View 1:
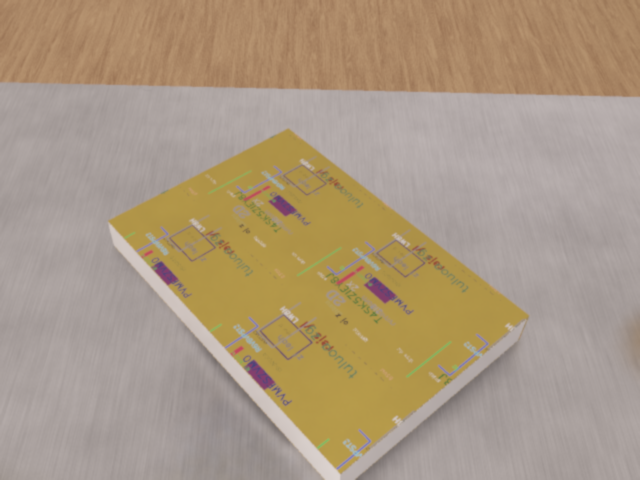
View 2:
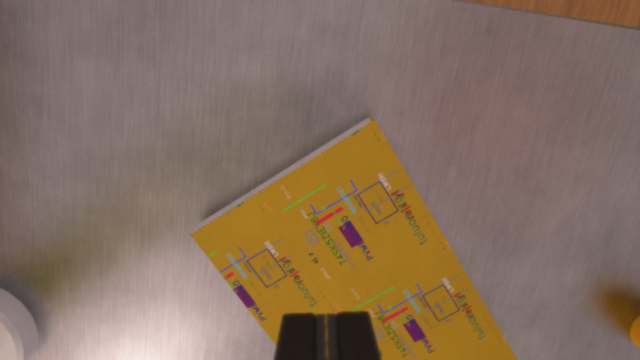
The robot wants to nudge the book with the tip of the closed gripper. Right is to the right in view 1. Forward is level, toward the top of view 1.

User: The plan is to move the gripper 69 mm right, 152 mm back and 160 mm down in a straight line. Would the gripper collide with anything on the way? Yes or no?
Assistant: No
